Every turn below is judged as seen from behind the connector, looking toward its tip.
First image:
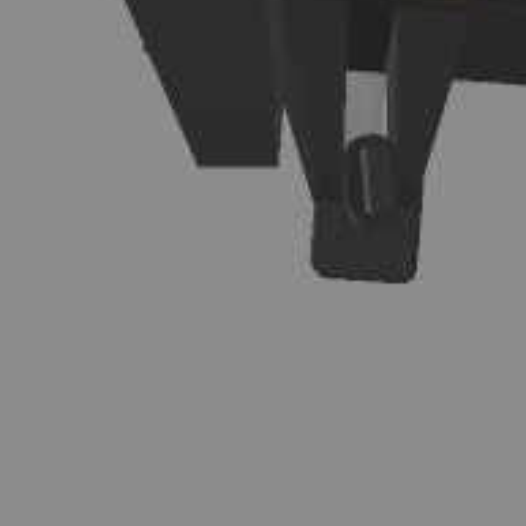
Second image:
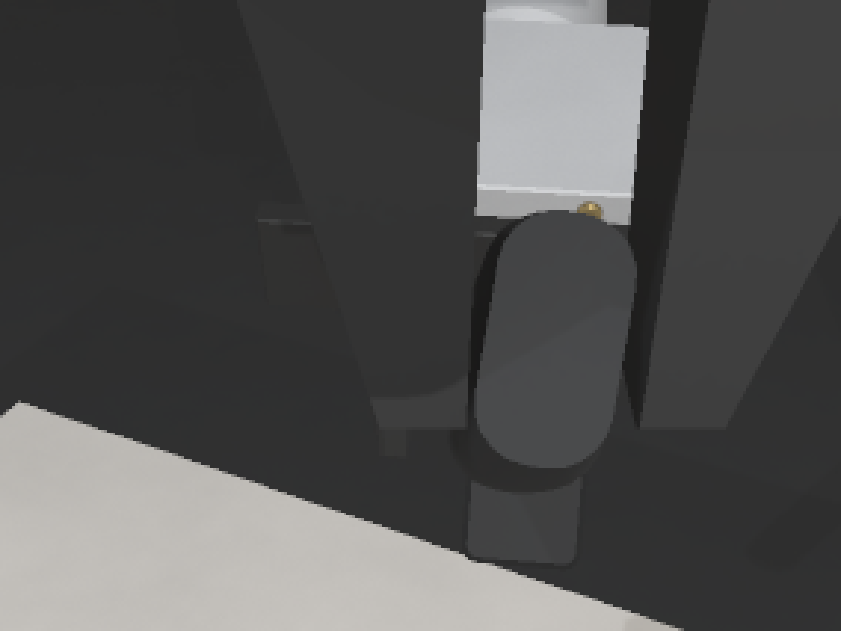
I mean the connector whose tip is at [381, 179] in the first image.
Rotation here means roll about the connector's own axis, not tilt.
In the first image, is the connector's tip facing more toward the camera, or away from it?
Toward
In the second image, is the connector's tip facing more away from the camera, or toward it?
Away
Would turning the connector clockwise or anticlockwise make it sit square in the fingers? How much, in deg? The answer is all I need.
9.9° anticlockwise
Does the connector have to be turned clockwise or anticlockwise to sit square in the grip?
Anticlockwise
